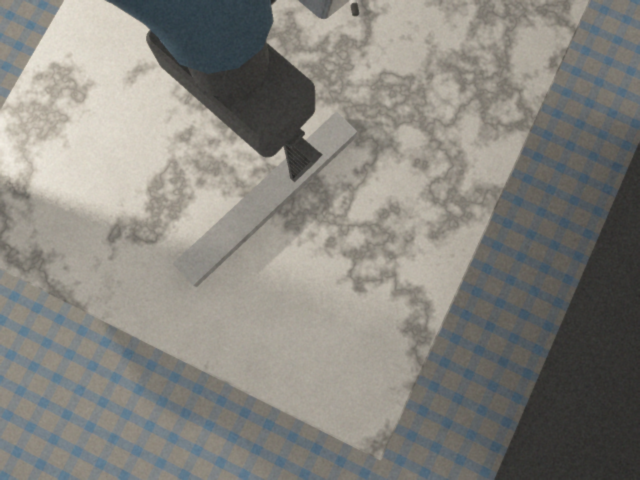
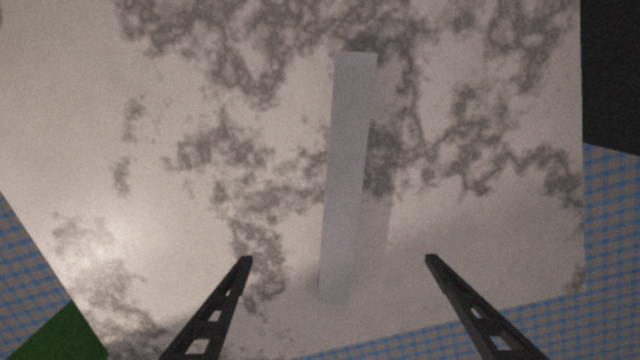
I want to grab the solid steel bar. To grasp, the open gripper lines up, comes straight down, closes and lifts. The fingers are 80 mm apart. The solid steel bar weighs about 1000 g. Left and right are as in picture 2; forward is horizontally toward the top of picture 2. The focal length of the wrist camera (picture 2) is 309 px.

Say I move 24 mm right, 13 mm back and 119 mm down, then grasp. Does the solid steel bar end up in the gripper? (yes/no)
yes

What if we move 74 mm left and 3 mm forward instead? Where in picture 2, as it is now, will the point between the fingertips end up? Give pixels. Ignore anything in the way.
(178, 254)
